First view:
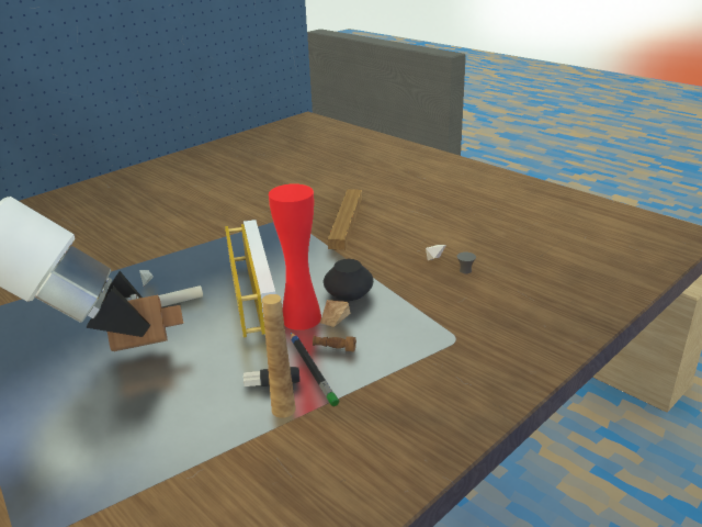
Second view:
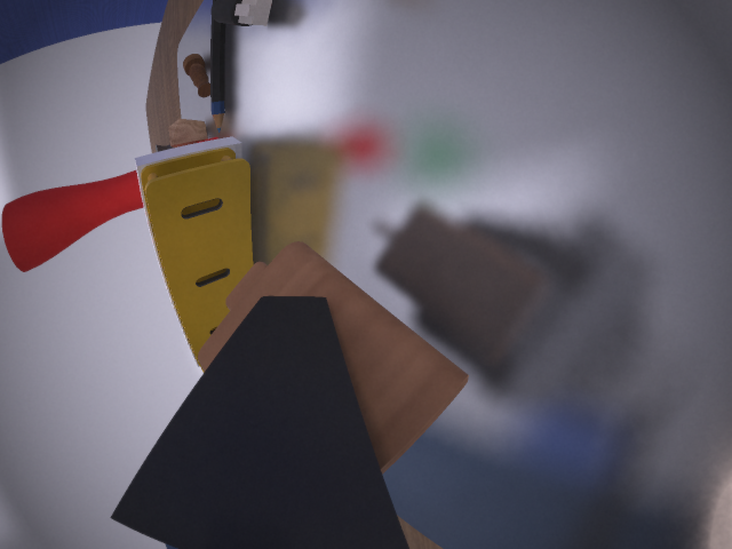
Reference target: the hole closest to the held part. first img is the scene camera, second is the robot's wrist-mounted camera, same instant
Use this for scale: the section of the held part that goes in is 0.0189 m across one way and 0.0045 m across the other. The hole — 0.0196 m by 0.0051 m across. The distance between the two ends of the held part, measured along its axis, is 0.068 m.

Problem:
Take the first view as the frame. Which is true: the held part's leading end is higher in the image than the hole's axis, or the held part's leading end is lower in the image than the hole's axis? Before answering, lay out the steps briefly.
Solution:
Tip at (181, 314), hole at (239, 308)
Gap along the axis ≈ 54.8 mm
Pushed straight in, it lands at (238, 305)
Its miss has a component of 2.8 px toward the top of the picture
Scale that way ≈ 1.01 px/mm
Offset = 2.8 / 1.01 = 2.8 mm
So: Higher
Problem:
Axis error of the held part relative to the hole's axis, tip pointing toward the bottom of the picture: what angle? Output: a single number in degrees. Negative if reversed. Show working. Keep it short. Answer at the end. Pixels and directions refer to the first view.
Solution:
Tip at (181, 314)
30 mm back along its center line: (150, 320)
If it were straight, that would be at (150, 319)
The difference has a component of 1.3 px toward the bottom of the picture
At about 1.04 px/mm, that's 1.3 / 1.04 = 1.2 mm
Its tail end leans asin(1.2 / 30) = 2° that way, so its tip points toward the top of the picture
So: -2
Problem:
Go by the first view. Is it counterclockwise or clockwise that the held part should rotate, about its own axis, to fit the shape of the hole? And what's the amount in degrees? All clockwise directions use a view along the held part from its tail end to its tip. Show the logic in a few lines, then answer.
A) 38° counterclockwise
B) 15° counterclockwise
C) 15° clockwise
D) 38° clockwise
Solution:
Across its tip, its midline runs from (180, 305) to (183, 323)
Matched to the hole, that would run from (180, 306) to (183, 321)
So it's rolled about 38° counterclockwise
So: D
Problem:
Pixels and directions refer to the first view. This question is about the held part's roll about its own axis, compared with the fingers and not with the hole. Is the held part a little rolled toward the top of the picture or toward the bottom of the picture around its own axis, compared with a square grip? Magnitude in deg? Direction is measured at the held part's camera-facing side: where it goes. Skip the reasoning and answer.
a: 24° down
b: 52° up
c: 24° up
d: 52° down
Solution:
c
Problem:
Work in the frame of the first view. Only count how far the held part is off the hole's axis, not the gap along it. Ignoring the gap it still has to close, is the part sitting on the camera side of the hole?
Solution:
Yes
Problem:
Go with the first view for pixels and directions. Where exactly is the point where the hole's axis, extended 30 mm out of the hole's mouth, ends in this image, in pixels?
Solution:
(208, 313)
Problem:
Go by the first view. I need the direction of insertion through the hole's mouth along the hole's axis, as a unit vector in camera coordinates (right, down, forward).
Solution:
[0.97, -0.15, 0.19]
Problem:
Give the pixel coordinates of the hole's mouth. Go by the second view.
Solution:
(202, 208)
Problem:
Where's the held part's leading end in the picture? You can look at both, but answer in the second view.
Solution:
(244, 283)
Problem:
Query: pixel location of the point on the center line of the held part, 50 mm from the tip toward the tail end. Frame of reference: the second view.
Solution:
(347, 398)
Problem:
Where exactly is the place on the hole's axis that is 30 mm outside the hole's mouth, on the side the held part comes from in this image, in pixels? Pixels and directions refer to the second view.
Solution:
(225, 241)
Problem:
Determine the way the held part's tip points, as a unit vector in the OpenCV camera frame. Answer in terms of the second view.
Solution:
[-0.68, -0.53, 0.50]
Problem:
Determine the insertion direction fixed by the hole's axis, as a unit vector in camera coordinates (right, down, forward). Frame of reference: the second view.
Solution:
[-0.66, -0.57, 0.48]
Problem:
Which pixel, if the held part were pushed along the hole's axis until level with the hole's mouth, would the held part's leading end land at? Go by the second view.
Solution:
(195, 210)
